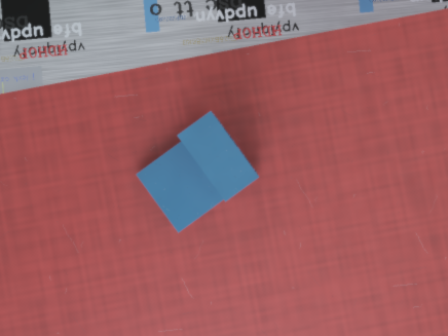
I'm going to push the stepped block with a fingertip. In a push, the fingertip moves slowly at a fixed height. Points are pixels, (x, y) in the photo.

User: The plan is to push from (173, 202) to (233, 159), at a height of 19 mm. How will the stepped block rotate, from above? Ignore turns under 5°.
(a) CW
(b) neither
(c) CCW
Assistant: c
